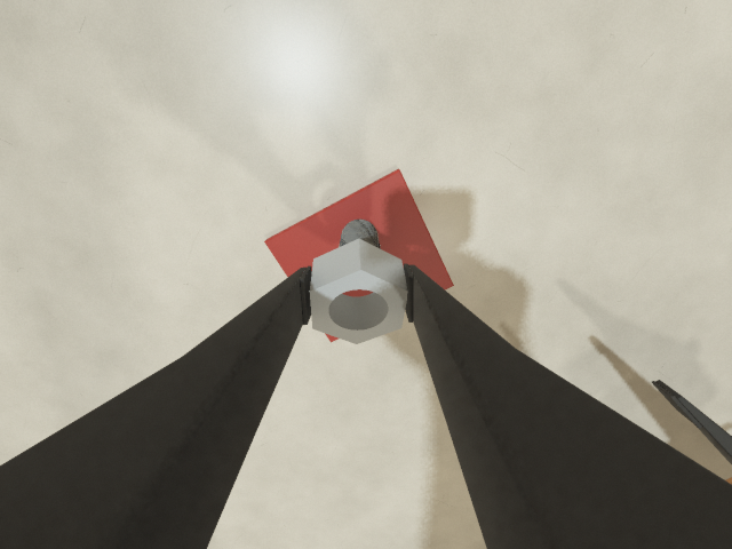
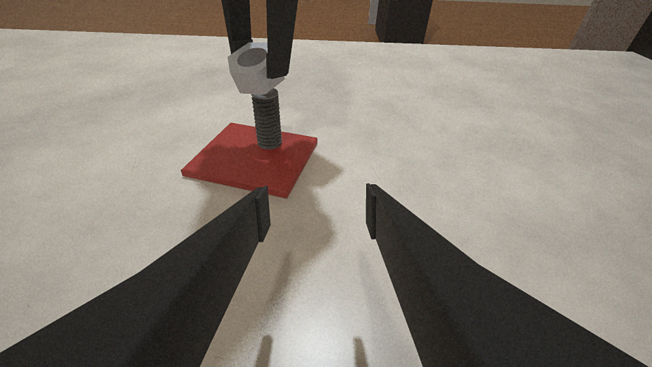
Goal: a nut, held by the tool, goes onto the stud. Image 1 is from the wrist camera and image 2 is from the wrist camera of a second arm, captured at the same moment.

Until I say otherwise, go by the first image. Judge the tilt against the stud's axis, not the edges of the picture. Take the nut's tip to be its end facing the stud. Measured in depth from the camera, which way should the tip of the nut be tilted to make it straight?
Away from the camera

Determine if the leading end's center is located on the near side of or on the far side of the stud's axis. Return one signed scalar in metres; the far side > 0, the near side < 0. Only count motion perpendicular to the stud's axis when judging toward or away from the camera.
0.0016

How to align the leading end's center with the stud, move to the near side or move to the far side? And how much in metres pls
Near side, 0.0016 m
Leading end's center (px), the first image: [357, 277]
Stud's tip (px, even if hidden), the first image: [358, 265]
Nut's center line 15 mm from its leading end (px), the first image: [358, 306]
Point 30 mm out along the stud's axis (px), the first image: [358, 297]
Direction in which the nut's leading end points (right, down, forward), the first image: [-0.05, -0.63, 0.77]
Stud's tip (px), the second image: [264, 91]
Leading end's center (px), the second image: [260, 78]
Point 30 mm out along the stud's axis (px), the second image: [260, 48]
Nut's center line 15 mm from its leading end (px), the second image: [253, 59]
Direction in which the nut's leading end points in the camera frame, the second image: [0.16, 0.55, 0.82]
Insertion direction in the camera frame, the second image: [-0.03, 0.76, 0.65]
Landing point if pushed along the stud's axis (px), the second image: [262, 92]
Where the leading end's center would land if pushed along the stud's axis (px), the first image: [357, 268]
